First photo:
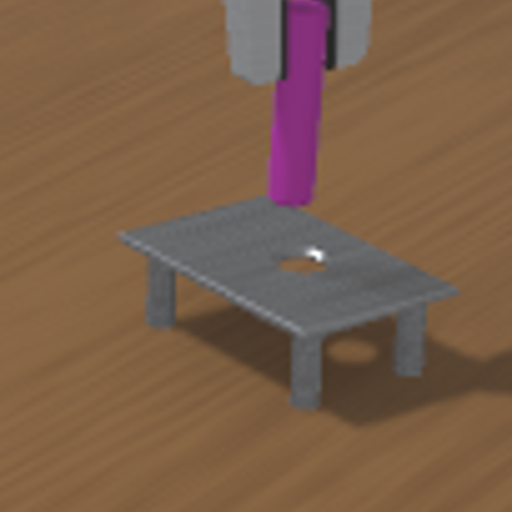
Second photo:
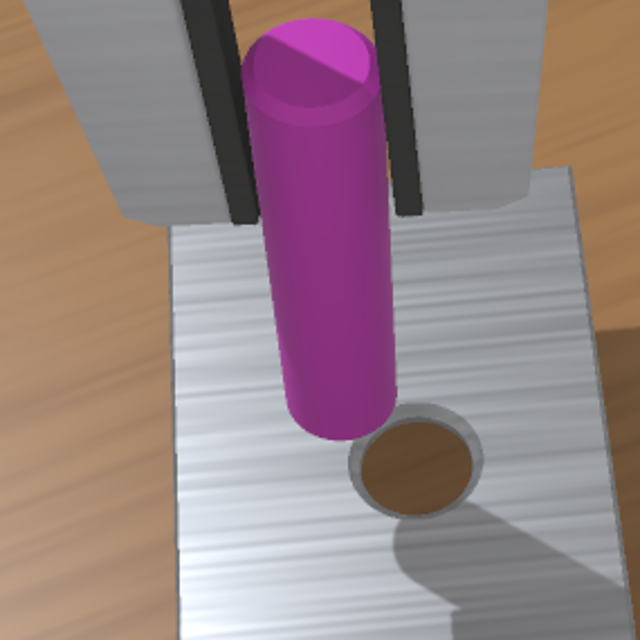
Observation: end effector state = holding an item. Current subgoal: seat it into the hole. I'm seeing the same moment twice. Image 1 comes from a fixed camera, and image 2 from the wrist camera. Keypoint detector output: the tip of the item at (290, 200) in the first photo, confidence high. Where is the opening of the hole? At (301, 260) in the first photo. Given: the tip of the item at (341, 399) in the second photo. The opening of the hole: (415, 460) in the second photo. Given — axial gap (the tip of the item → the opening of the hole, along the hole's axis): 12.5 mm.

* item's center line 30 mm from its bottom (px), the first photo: (303, 27)
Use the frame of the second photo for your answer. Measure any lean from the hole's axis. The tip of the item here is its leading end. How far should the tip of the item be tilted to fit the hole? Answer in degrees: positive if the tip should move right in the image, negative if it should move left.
+3°
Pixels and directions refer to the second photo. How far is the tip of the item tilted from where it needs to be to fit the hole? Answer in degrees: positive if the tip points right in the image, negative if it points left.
-3°
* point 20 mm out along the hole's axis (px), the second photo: (395, 313)
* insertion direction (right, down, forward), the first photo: [-0.04, 0.87, 0.49]
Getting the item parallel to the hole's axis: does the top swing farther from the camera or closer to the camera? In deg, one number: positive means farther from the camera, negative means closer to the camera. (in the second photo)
-1
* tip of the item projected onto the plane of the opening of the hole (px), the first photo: (287, 269)
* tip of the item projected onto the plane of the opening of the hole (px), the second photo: (358, 484)
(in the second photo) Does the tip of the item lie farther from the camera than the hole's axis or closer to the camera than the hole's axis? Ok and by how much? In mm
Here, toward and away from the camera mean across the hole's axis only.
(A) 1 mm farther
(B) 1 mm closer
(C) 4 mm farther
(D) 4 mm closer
B
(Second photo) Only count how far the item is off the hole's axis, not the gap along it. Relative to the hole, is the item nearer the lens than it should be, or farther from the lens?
Nearer
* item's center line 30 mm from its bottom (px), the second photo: (316, 111)
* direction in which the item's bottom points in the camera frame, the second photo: [-0.03, 0.45, 0.89]
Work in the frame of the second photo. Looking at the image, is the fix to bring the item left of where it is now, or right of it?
The fix is to bring it right.
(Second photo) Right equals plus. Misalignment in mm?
-5 mm
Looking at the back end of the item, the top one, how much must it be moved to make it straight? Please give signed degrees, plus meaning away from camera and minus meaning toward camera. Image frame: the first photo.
-3°
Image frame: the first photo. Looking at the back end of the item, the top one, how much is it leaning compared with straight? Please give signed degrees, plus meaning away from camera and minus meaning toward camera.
+3°
